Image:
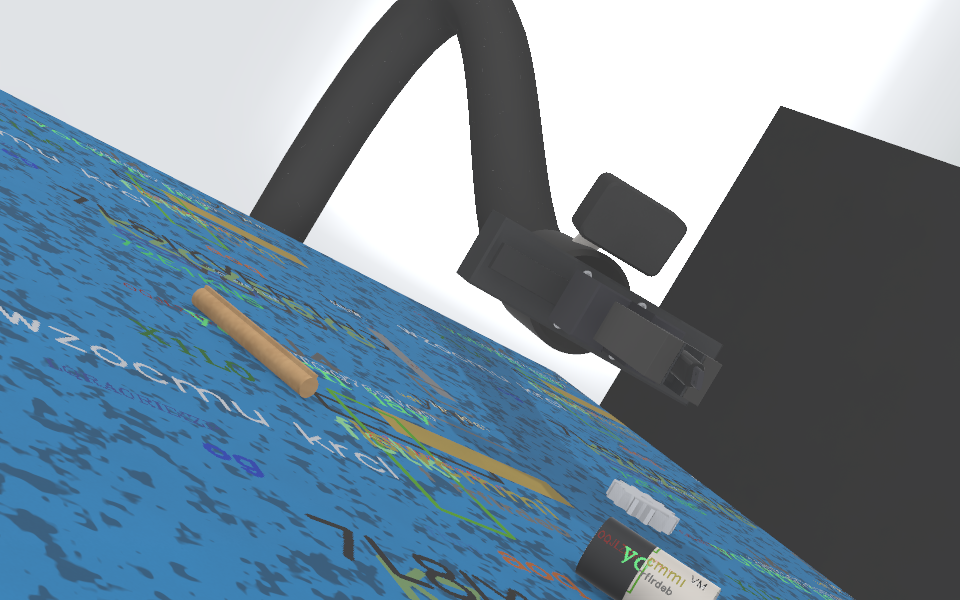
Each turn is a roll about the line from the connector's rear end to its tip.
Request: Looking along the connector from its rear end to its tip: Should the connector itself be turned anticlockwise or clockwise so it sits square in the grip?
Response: Anticlockwise
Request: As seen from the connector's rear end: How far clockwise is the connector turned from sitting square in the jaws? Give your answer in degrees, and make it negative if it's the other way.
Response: +22
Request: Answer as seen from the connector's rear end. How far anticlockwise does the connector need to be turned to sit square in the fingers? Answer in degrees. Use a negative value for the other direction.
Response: +22
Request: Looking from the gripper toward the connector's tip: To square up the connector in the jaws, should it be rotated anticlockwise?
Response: Yes
